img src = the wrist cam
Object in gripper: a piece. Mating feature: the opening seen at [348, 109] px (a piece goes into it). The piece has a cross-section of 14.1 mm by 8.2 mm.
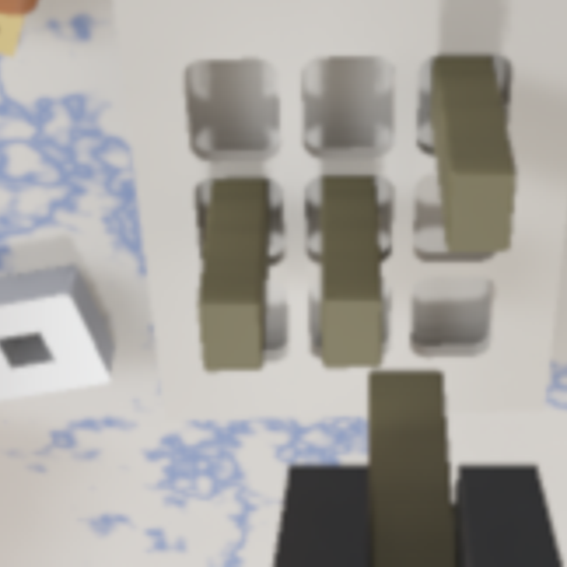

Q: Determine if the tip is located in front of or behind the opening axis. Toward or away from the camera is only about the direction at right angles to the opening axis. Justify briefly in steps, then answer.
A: Tip at x=404, y=405, opening at x=348, y=109
Gap along the axis ≈ 35.6 mm
Pushed straight in, it lands at x=386, y=150
Its miss has a component of 43.3 px away from the viewer
Scale that way ≈ 5.33 px/mm
Offset = 43.3 / 5.33 = 8.1 mm
Final answer: Behind

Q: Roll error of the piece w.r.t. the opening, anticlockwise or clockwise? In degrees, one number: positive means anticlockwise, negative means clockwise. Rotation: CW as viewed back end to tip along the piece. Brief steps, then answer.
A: Across its tip, its midline runs from x=370, y=405 to x=437, y=405
Matched to the opening, that would run from x=370, y=405 to x=437, y=405
So it's rolled about 0°
Final answer: 0

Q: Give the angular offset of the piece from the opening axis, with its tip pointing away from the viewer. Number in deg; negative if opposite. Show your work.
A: If it were straight, the piece would be seen about 58° from end-on
It's seen about 60° from end-on
Its back end leans 60 - 58 = 2° away from the viewer, so its tip points toward the viewer
Final answer: -2
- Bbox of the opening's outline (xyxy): [300, 55, 396, 159]
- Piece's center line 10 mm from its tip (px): x=408, y=507
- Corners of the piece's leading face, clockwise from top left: x=371, y=368, x=439, y=368, x=435, y=440, x=370, y=440
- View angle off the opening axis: 45°
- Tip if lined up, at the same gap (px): x=356, y=359
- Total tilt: 3°
